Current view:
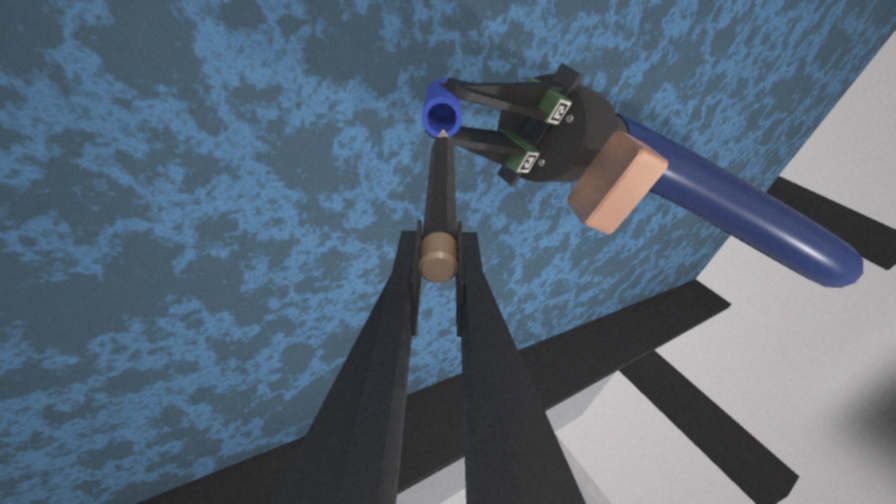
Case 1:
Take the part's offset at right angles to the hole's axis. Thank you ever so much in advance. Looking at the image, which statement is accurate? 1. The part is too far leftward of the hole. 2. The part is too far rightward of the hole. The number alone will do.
2
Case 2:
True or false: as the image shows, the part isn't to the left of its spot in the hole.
True
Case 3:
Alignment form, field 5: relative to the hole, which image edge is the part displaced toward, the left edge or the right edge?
Right edge
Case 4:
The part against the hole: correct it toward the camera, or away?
toward the camera
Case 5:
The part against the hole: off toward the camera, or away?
away
